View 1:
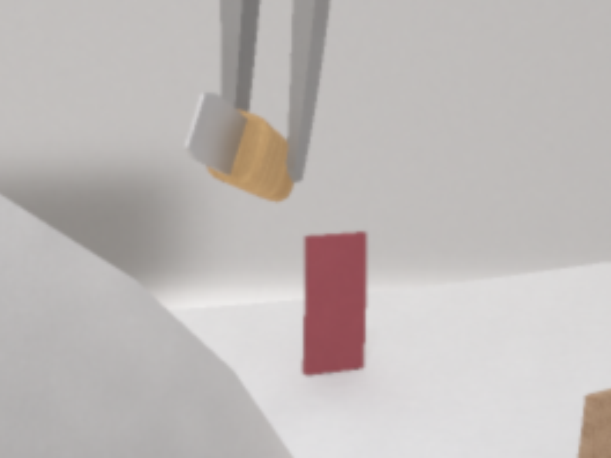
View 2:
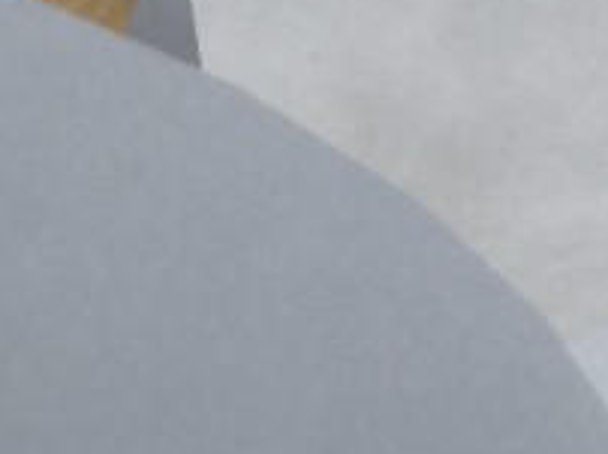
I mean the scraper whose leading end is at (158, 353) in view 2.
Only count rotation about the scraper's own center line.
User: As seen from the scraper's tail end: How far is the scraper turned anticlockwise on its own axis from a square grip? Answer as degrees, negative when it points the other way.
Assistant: 18
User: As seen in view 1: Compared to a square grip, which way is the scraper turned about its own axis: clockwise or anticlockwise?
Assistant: Clockwise
